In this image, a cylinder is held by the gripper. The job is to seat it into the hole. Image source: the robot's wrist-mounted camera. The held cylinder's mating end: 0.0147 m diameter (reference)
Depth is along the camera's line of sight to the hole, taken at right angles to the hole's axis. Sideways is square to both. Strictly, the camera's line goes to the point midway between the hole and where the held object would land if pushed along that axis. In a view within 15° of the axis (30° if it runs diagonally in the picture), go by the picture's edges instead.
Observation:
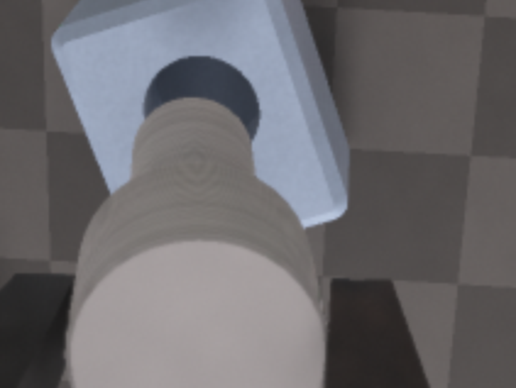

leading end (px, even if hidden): [192, 150]
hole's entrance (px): [201, 112]
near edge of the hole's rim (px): [219, 59]
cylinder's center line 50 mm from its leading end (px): [198, 323]
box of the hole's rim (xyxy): [143, 55, 259, 167]
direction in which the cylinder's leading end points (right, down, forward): [-0.10, -0.41, 0.91]
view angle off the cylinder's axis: 19°
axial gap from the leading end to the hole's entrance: 11.1 mm
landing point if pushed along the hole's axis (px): [201, 122]
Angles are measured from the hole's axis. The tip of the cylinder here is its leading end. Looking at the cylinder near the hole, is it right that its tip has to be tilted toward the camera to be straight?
Yes
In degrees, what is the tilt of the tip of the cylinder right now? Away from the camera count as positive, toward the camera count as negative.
+3°
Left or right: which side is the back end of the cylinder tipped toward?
Right
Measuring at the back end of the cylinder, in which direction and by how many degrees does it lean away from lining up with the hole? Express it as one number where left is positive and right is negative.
-6°
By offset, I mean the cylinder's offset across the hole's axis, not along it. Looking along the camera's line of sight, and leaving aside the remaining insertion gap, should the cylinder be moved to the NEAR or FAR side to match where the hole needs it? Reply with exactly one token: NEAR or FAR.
NEAR
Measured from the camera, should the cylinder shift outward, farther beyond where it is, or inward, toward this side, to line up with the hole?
Inward
